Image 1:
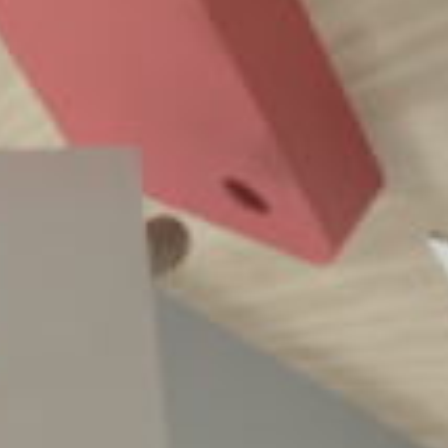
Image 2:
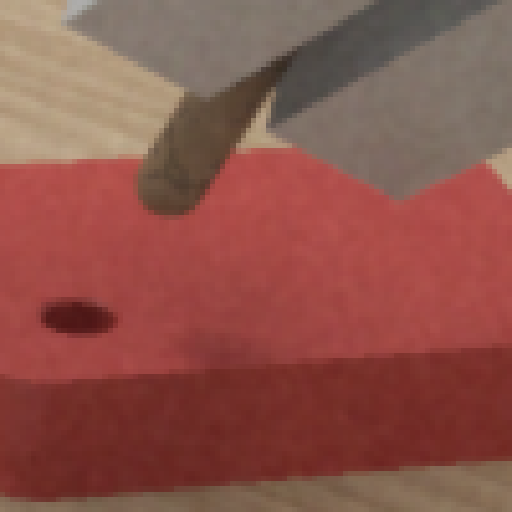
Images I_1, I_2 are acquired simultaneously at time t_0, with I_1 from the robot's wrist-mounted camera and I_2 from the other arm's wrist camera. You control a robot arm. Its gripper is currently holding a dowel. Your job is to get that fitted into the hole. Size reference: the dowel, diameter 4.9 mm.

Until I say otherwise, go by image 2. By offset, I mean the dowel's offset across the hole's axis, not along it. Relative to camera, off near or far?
Far
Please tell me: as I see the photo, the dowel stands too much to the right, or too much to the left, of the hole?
Too much to the right
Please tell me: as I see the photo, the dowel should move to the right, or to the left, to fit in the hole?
To the left
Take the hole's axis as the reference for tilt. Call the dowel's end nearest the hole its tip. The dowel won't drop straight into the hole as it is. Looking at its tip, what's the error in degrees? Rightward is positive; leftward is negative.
-28°
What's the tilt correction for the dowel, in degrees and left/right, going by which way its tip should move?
28° right
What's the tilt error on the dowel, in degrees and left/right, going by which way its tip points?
28° left
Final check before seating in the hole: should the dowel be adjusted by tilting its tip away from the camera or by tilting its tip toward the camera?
It should be adjusted by tilting its tip 9° away from the camera.
